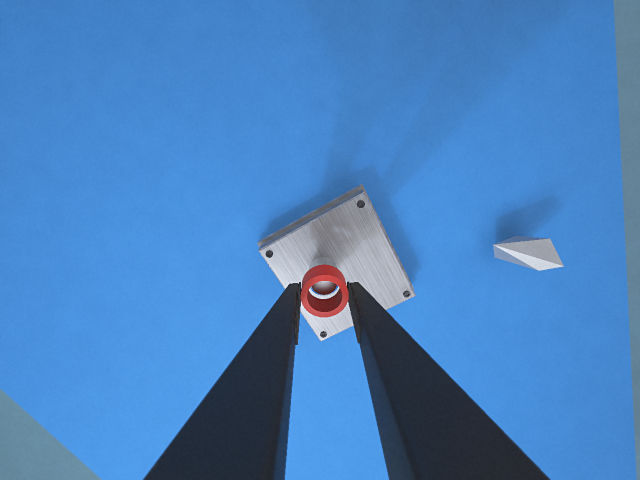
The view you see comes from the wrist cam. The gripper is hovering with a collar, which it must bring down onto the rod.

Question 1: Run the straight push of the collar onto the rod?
Yes. It's lined up and straight, so guide it straight on.
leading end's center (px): [323, 284]
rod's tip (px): [324, 283]
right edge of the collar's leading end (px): [345, 282]
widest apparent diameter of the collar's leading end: 44 px
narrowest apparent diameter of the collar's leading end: 39 px
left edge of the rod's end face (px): [311, 284]
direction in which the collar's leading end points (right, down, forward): [-0.03, -0.32, 0.95]
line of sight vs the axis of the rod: 28°
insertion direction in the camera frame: [-0.03, -0.33, 0.94]
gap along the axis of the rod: 1.9 mm
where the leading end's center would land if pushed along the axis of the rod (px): [323, 283]
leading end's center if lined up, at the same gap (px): [324, 284]
